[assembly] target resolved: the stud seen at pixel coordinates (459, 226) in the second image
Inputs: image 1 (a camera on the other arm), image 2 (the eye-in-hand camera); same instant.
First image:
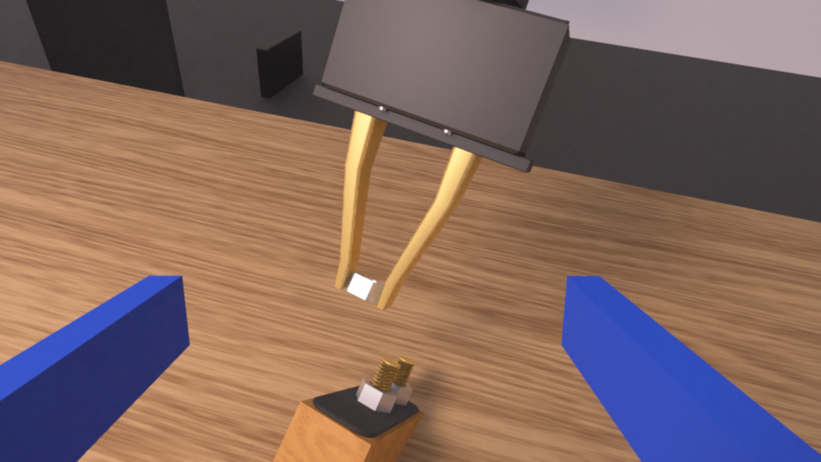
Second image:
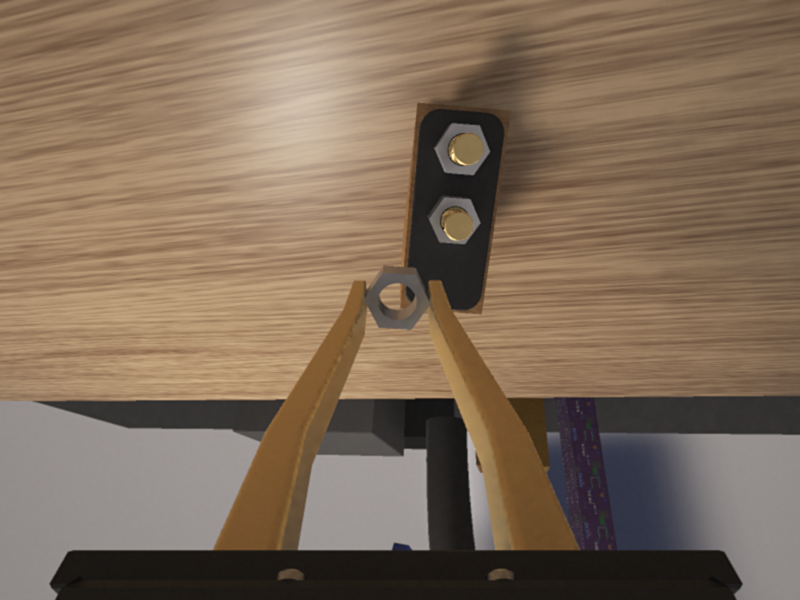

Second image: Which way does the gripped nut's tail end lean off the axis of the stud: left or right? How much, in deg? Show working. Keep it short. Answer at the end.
Leading end at [397, 292]
10 mm back along its center line: [397, 301]
If it were straight, that would be at [397, 301]
The difference has a component of 0.0 px right
At about 3.01 px/mm, that's 0.0 / 3.01 = 0.0 mm
Its tail end leans asin(0.0 / 10) = 0° that way
Final answer: 0°
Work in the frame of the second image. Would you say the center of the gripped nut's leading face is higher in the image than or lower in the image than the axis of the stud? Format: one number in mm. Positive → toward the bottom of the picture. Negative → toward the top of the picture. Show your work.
Leading end at [397, 292], stud at [459, 226]
Gap along the axis ≈ 27.1 mm
Pushed straight on, it lands at [397, 273]
Its miss has a component of 46.6 px toward the bottom of the picture
Scale that way ≈ 2.43 px/mm
Offset = 46.6 / 2.43 = 19.2 mm
Final answer: 19.2
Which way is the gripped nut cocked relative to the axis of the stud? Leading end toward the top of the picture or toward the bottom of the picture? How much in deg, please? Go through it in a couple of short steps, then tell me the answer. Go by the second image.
Leading end at [397, 292]
10 mm back along its center line: [397, 301]
If it were straight, that would be at [397, 301]
The difference has a component of 0.0 px toward the top of the picture
At about 2.86 px/mm, that's 0.0 / 2.86 = 0.0 mm
Its tail end leans asin(0.0 / 10) = 0° that way
Final answer: 0°
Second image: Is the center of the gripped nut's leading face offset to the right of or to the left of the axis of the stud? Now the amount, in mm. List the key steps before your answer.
Leading end at [397, 292], stud at [459, 226]
Gap along the axis ≈ 27.1 mm
Pushed straight on, it lands at [397, 273]
Its miss has a component of 60.8 px left
Scale that way ≈ 2.47 px/mm
Offset = 60.8 / 2.47 = 24.6 mm
Final answer: 24.6 mm left
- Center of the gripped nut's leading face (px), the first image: [362, 297]
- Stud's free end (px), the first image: [391, 361]
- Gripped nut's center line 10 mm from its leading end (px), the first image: [370, 280]
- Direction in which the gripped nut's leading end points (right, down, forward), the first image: [-0.41, 0.91, -0.07]
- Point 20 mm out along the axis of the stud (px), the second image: [466, 235]
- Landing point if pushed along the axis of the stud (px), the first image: [341, 343]
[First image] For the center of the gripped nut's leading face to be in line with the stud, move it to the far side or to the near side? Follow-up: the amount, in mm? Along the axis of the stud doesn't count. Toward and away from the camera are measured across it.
12.4 mm to the far side
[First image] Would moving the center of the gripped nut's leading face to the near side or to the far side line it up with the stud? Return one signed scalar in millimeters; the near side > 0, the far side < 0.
-12.4
